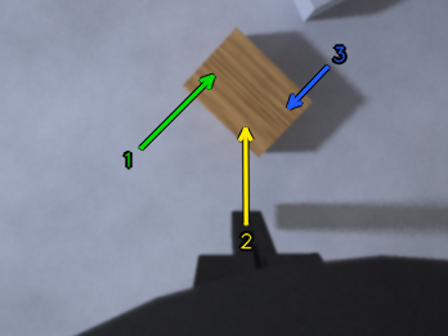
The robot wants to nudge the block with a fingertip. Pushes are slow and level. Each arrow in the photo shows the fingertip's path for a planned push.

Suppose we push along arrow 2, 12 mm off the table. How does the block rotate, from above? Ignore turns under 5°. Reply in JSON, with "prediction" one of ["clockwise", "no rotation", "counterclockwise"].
{"prediction": "counterclockwise"}
